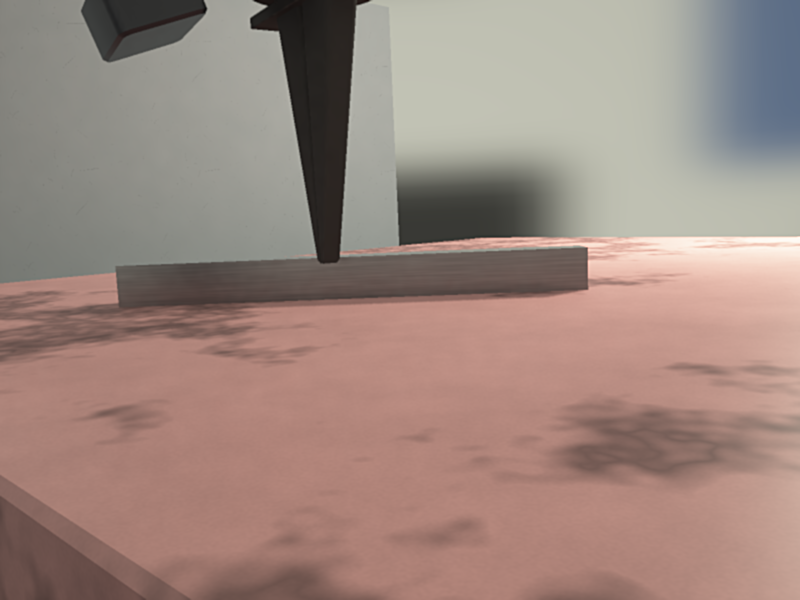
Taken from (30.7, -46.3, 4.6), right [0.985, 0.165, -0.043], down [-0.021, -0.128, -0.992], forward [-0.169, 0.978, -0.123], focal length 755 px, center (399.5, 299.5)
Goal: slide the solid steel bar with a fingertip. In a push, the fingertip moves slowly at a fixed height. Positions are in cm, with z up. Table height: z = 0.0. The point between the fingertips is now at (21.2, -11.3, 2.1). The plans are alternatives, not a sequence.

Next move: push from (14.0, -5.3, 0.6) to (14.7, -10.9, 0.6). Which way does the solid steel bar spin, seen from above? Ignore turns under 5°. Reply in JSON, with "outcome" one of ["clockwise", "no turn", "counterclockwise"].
{"outcome": "counterclockwise"}

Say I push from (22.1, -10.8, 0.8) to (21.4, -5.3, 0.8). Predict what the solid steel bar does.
It slides, and turns counterclockwise by about 15° (seen from above).

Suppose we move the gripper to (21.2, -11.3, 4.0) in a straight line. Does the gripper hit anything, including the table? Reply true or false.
false

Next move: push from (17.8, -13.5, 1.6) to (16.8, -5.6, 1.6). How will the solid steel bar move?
It slides, and turns clockwise by about 20° (seen from above).

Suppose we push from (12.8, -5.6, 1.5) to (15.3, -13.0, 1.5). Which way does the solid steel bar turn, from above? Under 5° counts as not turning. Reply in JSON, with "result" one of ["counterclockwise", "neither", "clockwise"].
{"result": "counterclockwise"}

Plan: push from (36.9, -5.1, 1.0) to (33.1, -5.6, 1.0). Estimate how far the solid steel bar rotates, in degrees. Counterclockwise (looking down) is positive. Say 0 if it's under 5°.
0

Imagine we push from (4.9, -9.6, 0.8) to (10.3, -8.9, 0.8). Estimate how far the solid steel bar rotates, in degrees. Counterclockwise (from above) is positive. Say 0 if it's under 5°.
0

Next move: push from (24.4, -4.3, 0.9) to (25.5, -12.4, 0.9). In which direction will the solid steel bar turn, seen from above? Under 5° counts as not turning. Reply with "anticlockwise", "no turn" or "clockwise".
clockwise

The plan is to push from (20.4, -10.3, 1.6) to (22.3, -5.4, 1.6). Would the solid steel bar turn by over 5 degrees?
No

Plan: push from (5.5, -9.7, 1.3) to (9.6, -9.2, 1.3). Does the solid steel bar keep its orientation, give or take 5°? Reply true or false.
true

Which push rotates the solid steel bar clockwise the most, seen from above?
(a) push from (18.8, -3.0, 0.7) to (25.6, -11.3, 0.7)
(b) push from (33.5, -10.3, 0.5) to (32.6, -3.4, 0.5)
(a)
